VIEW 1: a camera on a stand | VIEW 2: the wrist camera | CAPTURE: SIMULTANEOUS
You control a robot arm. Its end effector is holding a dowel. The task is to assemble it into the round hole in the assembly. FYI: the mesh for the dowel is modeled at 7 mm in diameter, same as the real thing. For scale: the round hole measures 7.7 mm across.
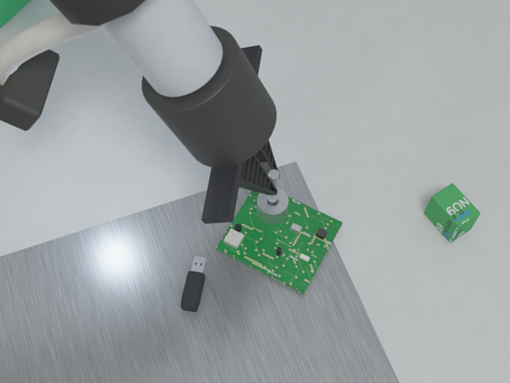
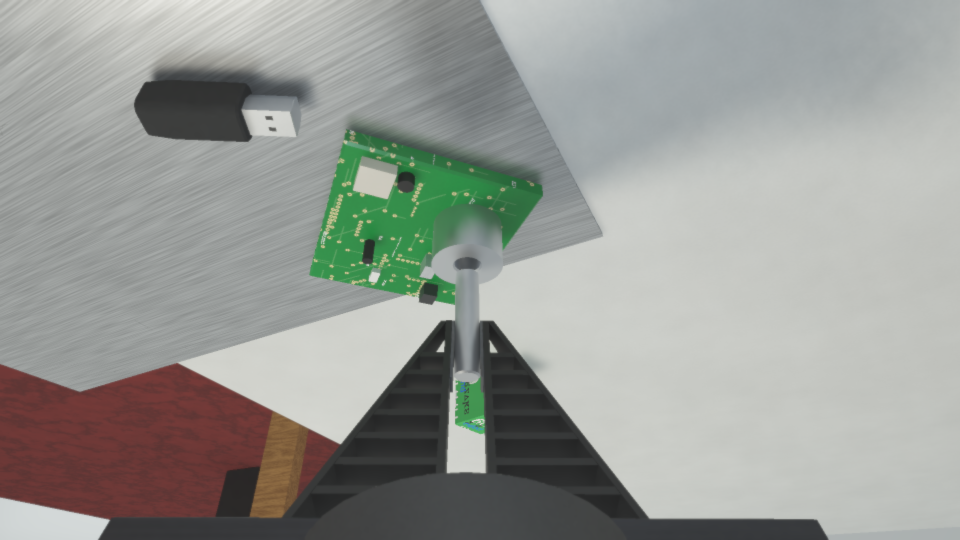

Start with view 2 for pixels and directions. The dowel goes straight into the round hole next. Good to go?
Yes. It's lined up and straight, so guide it straight in.
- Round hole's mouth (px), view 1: (272, 200)
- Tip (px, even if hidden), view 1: (272, 198)
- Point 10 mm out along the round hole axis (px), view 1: (273, 193)
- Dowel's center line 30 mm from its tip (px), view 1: (273, 176)
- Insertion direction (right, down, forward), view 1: [0.00, 0.48, 0.88]
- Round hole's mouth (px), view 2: (467, 265)
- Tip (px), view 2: (467, 274)
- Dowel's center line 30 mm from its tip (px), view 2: (467, 367)
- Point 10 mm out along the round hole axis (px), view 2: (467, 293)
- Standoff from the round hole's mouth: 3 mm
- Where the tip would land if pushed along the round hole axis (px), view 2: (467, 265)
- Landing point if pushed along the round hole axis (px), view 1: (272, 200)
